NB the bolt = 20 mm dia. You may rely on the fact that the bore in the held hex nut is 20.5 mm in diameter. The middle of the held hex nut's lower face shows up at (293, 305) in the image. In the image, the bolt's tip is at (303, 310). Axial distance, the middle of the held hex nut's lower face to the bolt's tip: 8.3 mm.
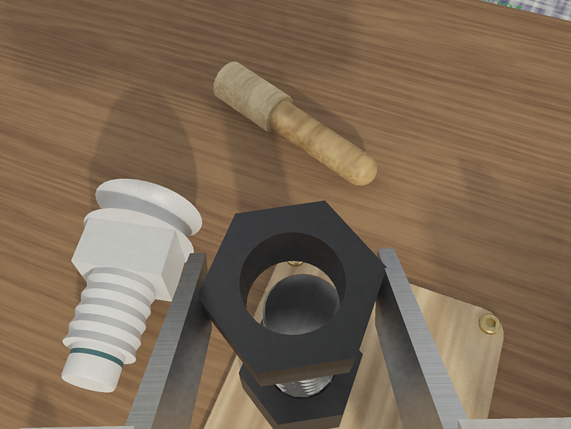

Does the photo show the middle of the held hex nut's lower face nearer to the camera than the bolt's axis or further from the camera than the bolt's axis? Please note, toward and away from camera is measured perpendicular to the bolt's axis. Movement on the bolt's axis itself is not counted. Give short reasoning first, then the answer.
Bottom at (293, 305), bolt at (303, 310)
Gap along the axis ≈ 8.3 mm
Pushed straight on, it lands at (293, 319)
Its miss has a component of 9.6 px nearer to the camera
Scale that way ≈ 4.06 px/mm
Offset = 9.6 / 4.06 = 2.4 mm
=> nearer
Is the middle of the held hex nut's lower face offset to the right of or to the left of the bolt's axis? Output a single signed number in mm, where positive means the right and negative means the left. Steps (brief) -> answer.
Bottom at (293, 305), bolt at (303, 310)
Gap along the axis ≈ 8.3 mm
Pushed straight on, it lands at (293, 319)
Its miss has a component of 10.3 px to the left
Scale that way ≈ 4.3 px/mm
Offset = 10.3 / 4.3 = 2.4 mm
=> -2.4
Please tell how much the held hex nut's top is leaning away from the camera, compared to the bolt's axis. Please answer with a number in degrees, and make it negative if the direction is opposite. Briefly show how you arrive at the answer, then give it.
If it were straight, the held hex nut would be seen about 23° from end-on
It's seen about 15° from end-on
Its top leans 23 - 15 = 8° nearer to the camera, so its bottom points further from the camera
=> -8
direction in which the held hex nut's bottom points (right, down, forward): [0.02, 0.41, 0.91]
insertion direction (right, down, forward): [0.01, 0.53, 0.85]
